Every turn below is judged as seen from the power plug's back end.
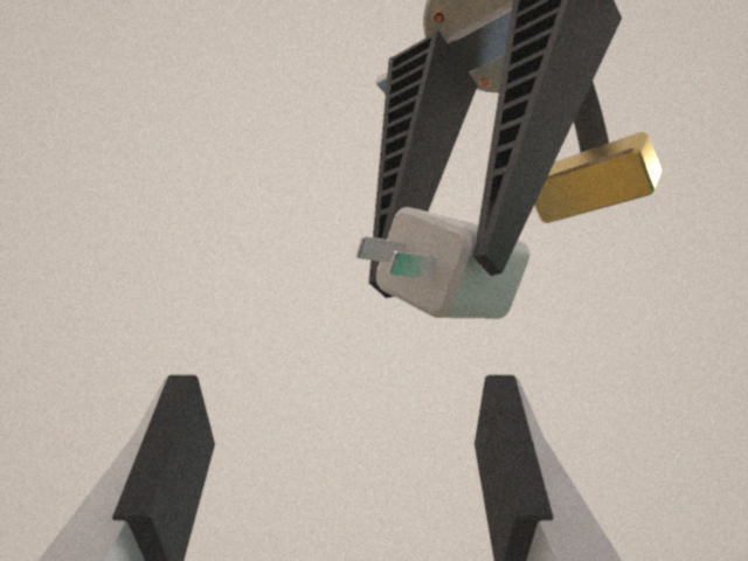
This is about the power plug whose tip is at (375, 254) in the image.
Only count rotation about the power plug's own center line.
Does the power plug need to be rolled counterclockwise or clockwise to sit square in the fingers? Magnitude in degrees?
clockwise, 31°
